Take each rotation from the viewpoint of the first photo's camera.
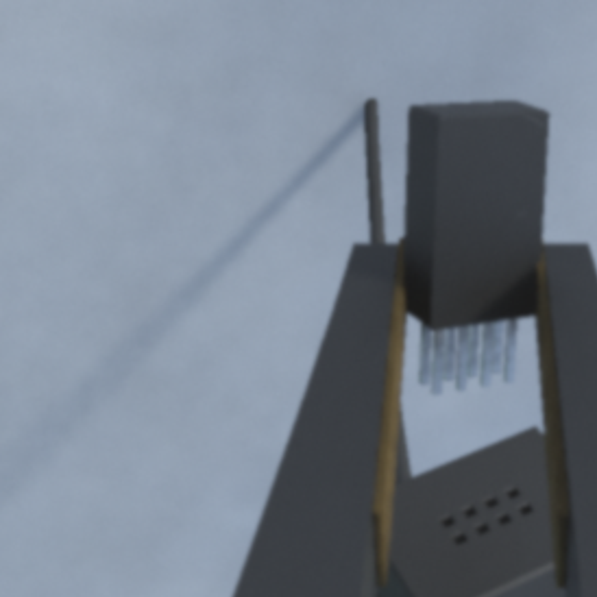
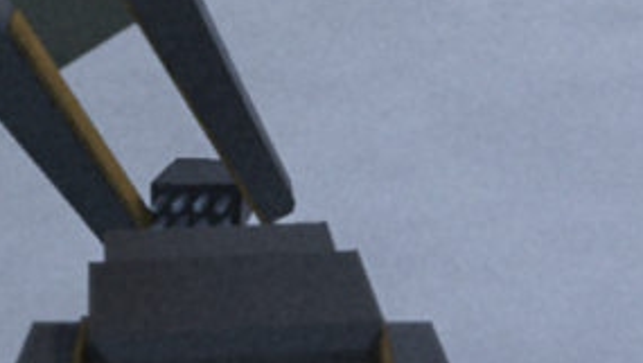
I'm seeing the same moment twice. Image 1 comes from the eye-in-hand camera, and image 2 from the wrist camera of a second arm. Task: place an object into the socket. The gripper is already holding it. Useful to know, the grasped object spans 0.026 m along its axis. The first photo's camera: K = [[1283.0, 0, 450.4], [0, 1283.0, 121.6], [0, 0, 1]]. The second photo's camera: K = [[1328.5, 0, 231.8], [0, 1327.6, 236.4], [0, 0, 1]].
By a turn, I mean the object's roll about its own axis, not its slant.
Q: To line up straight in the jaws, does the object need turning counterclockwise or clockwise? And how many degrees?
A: 28 deg clockwise
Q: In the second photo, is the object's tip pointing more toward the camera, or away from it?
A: toward
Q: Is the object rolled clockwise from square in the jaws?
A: no
